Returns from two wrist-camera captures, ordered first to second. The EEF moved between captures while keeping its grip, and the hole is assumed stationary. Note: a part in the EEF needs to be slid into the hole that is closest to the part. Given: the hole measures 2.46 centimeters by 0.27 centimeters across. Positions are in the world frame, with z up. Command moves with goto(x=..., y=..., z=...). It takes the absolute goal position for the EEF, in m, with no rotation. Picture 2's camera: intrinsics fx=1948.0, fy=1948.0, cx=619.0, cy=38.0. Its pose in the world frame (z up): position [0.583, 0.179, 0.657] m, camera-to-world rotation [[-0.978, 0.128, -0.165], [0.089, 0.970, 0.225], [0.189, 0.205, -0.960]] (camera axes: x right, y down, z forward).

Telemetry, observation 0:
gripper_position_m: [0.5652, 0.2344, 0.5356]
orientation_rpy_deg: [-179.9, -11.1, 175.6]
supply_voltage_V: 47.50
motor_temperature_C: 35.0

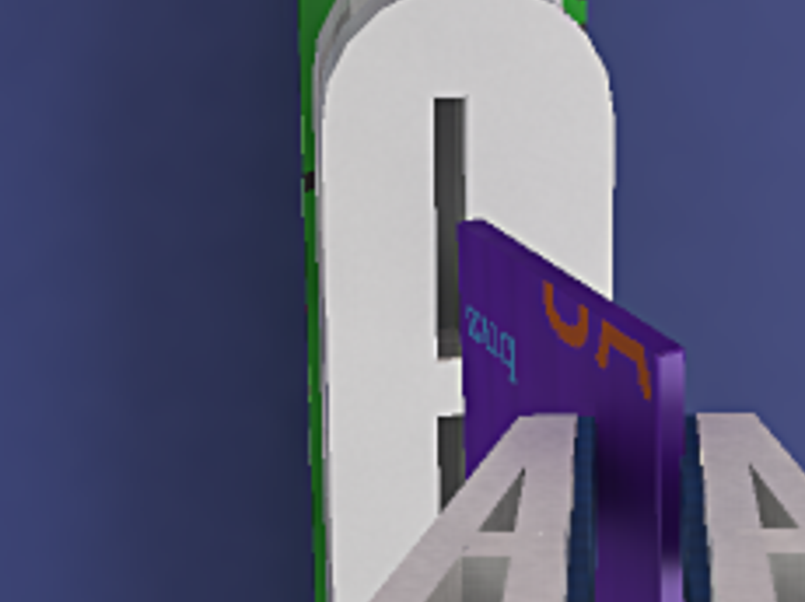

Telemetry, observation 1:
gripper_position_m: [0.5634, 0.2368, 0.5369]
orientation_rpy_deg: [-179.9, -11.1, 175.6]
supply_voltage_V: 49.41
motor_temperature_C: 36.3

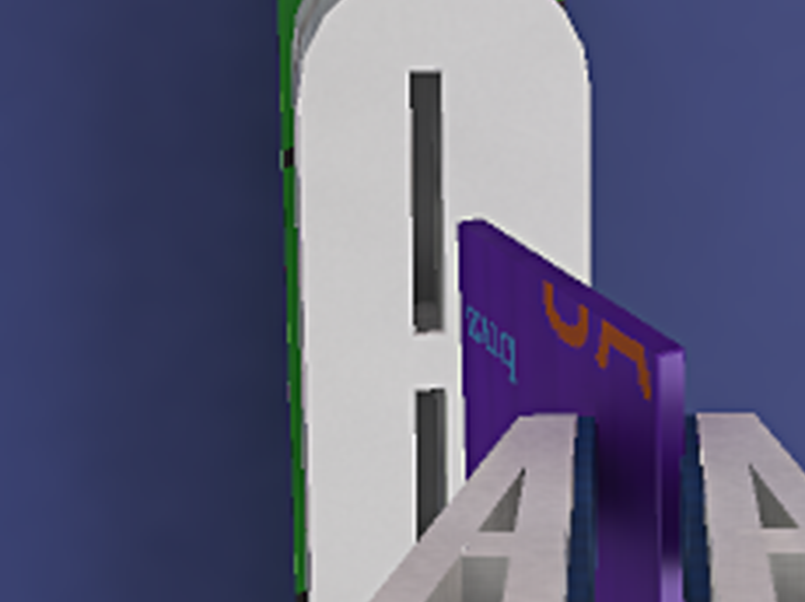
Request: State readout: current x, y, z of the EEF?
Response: [0.5634, 0.2368, 0.5369]
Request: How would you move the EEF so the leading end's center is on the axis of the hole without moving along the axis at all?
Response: goto(x=0.5639, y=0.2314, z=0.5369)
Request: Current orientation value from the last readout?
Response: [-179.9, -11.1, 175.6]
